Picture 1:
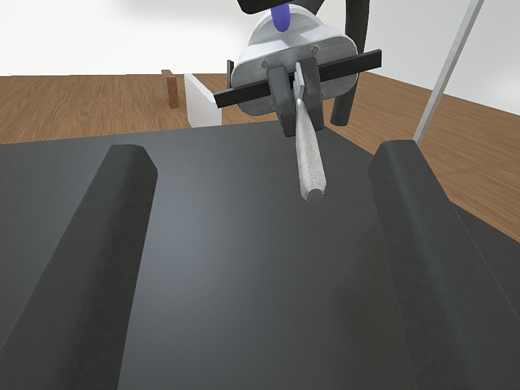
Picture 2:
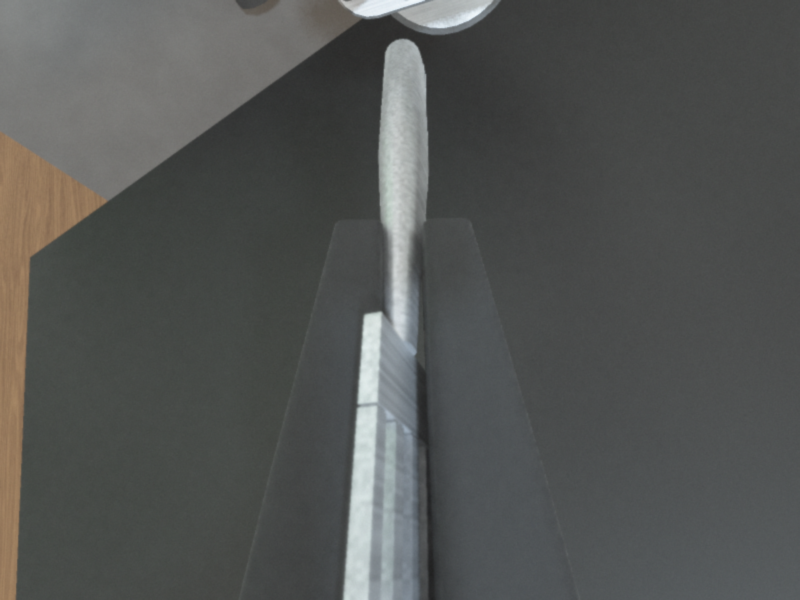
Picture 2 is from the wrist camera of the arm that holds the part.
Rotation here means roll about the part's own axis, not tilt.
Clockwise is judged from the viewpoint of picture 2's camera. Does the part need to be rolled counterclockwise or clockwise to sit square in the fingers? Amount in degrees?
clockwise, 19 deg
